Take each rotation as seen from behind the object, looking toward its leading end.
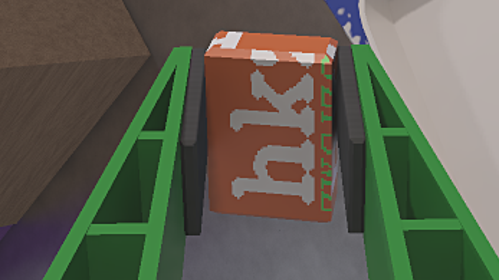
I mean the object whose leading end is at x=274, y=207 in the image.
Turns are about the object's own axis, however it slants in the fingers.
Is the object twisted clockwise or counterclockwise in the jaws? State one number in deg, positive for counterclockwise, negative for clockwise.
-10
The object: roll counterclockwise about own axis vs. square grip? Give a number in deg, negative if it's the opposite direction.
-10
